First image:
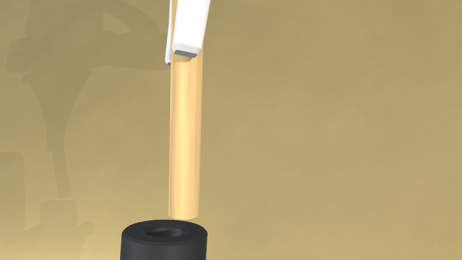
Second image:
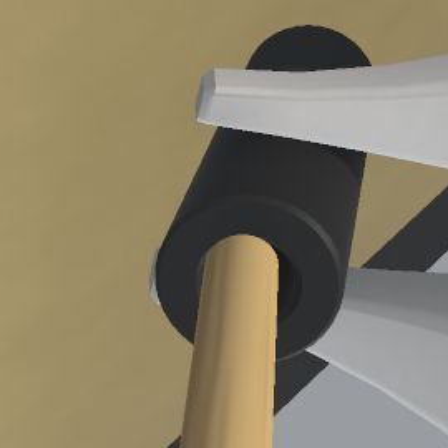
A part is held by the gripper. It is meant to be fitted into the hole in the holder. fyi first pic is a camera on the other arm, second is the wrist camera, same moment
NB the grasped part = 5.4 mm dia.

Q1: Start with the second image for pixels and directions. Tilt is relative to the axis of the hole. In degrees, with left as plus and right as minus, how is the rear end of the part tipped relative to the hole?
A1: -7.4°

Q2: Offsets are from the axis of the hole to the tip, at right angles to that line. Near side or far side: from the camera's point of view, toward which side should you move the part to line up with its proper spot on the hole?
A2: Far side

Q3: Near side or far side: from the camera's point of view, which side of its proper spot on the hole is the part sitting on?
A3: Near side

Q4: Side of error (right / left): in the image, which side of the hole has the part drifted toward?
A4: Left
